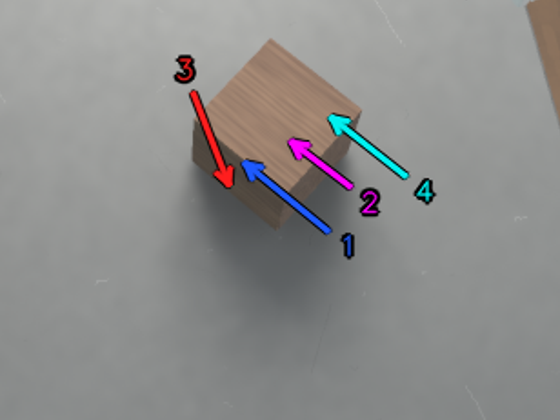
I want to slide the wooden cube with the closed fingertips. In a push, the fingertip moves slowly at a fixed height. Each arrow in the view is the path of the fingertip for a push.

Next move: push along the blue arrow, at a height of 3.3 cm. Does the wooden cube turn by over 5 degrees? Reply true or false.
true
